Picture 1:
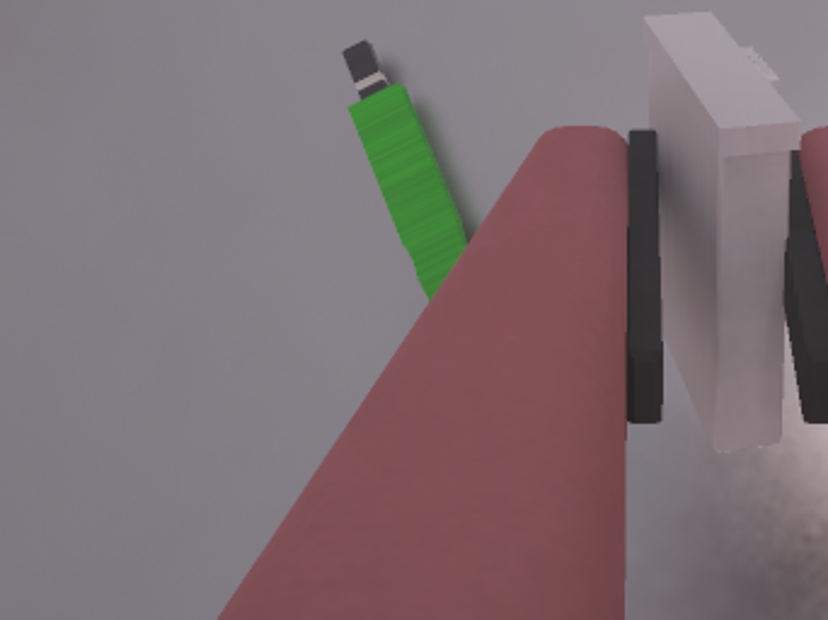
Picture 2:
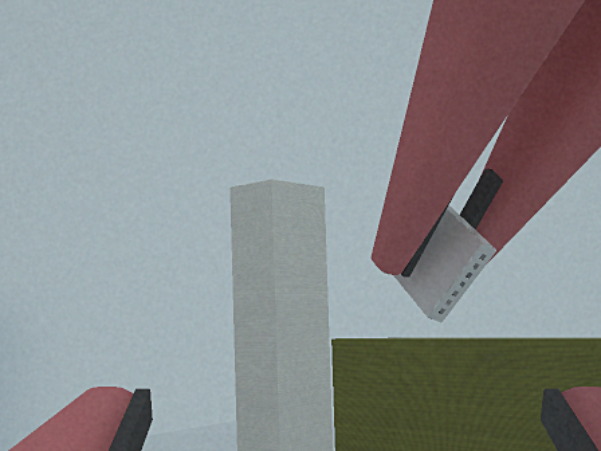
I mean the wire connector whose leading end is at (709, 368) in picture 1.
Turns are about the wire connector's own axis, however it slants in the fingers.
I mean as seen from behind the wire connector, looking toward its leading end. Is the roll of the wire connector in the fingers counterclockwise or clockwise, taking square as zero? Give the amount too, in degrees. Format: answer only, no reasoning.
Counterclockwise, 13°
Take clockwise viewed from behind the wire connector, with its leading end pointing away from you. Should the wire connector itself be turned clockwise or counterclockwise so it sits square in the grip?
Clockwise
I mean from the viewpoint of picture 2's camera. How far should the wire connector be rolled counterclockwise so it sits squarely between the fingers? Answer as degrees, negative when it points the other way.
+13
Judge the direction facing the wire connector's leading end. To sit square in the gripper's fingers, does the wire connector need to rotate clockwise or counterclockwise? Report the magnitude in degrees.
Counterclockwise, 13°
